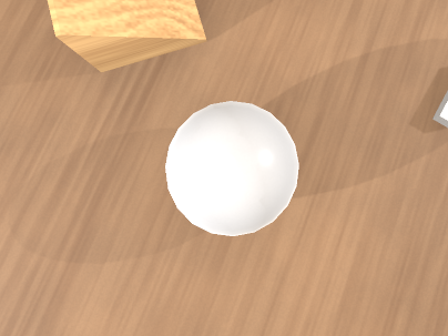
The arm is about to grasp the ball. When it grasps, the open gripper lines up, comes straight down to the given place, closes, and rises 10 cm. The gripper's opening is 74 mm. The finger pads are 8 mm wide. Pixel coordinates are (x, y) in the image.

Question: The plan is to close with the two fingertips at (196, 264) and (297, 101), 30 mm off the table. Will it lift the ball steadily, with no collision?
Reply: Yes.
